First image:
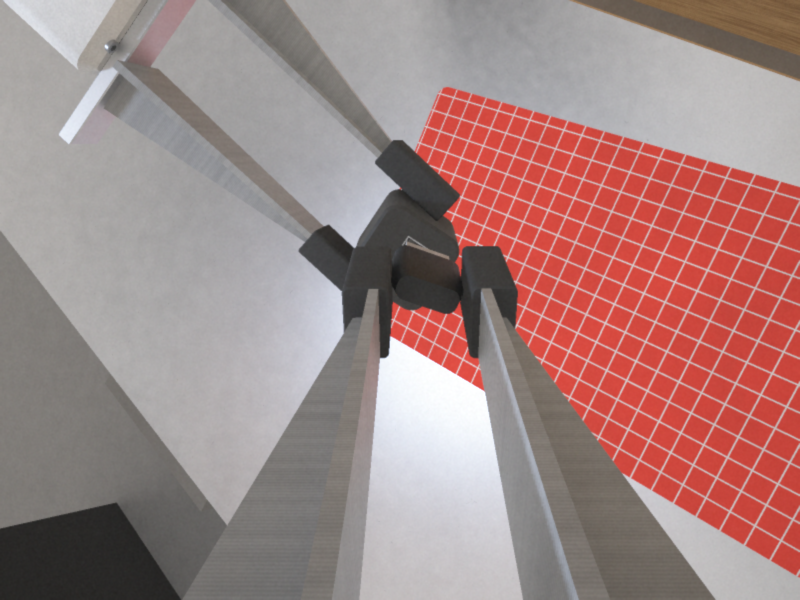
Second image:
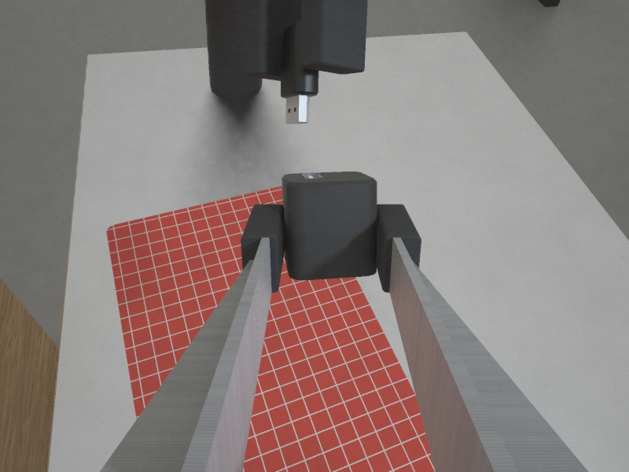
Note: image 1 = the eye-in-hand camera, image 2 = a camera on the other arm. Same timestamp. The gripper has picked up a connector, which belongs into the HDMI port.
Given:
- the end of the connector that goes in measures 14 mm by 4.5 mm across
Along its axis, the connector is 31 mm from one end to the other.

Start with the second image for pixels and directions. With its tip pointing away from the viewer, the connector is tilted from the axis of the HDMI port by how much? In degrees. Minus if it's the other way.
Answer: -3
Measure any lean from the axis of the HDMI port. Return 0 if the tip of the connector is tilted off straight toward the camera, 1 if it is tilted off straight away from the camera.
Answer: 0
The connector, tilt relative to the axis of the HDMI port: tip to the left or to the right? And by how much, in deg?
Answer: 3° left
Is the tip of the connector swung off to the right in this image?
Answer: No.
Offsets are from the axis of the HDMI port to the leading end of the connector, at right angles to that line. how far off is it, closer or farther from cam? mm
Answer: closer, 3 mm
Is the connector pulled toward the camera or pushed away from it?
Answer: pulled
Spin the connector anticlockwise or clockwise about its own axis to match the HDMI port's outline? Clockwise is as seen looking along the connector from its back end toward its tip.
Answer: Clockwise
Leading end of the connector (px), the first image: [425, 255]
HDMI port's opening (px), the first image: [422, 255]
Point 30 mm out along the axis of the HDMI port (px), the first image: [423, 282]
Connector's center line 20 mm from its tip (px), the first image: [426, 278]
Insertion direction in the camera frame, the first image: [0.02, -0.33, 0.94]
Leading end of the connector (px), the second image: [298, 123]
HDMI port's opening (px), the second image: [312, 175]
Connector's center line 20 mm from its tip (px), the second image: [299, 62]
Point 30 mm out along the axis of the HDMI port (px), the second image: [309, 88]
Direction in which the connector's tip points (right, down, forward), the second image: [-0.03, 0.98, 0.18]
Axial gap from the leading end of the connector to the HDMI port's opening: 18 mm
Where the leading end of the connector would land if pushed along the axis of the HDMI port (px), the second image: [299, 176]
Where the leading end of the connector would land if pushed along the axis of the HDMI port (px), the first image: [424, 240]
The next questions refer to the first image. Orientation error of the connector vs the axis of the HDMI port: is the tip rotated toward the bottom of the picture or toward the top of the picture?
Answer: Up
